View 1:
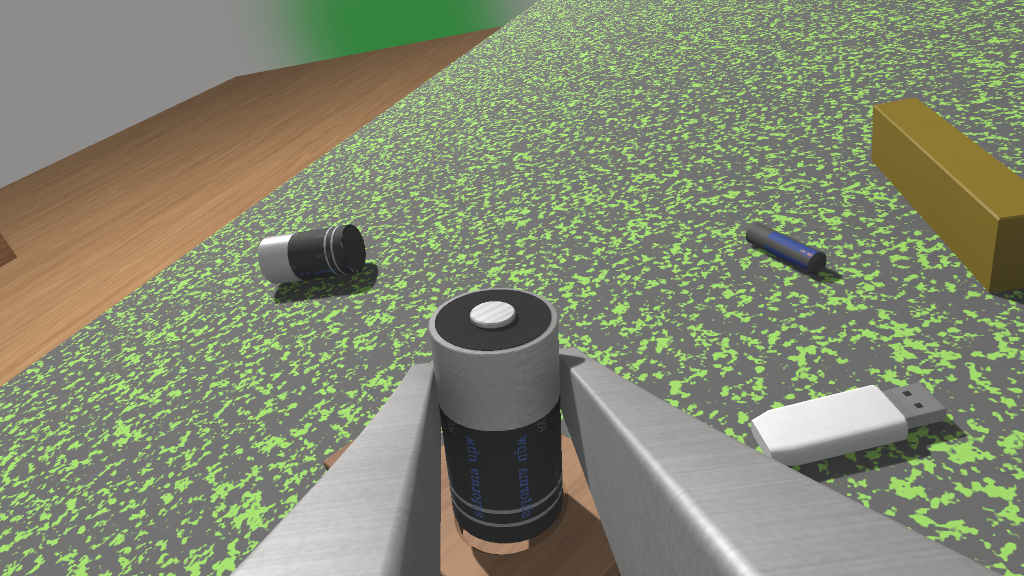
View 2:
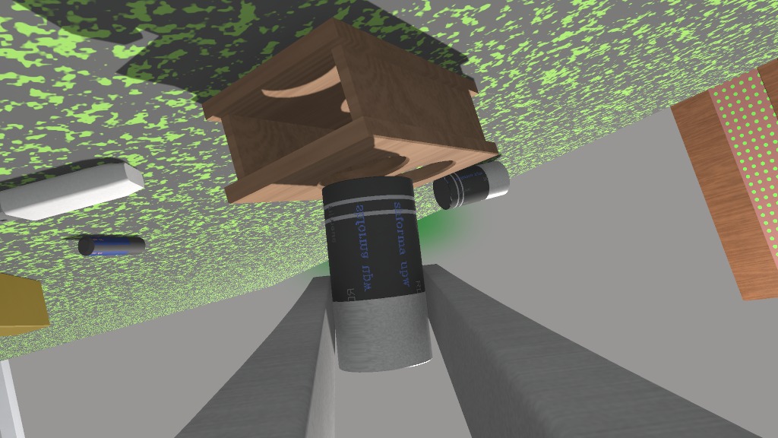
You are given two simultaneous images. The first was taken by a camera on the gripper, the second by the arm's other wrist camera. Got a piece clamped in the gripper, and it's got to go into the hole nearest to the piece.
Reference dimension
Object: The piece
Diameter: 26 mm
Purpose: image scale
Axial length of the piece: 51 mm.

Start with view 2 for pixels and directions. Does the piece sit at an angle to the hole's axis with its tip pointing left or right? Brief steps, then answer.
Tip at (367, 184)
50 mm back along its center line: (386, 362)
If it were straight, that would be at (419, 356)
The difference has a component of 33.6 px left
At about 3.63 px/mm, that's 33.6 / 3.63 = 9.3 mm
Its tail end leans asin(9.3 / 50) = 11° that way, so its tip points right
Answer: right

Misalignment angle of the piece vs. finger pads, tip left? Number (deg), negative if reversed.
0

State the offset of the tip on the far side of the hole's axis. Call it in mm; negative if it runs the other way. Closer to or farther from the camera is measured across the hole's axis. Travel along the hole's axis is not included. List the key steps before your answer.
View 2: tip at (367, 184), hole at (363, 173)
View 1: tip at (507, 500), hole at (510, 504)
Let g be the gap along the axis, d the offset away from view 2's camera, and s the offset to the right in view 2
s ≈ 0.1 mm
In view 2 it looks 3.3 mm out along the axis: 0.98 g + 0.2 d = 3.3
In view 1 it looks 1.2 mm out along the axis: 0.69 g + 0.73 d + 0.06 s = 1.2
Solving: g = 3.8 mm, d = -1.9 mm
Answer: -1.9

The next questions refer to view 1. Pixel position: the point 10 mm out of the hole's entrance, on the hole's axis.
(500, 475)

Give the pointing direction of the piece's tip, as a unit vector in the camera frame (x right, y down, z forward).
[0.06, 0.88, 0.47]

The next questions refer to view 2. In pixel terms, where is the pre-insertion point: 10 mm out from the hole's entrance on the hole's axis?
(373, 206)

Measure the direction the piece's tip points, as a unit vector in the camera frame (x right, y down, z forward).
[-0.11, -0.99, 0.10]

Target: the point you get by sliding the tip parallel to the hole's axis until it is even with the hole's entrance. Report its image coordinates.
(363, 172)

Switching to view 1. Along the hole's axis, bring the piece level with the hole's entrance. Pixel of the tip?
(511, 510)
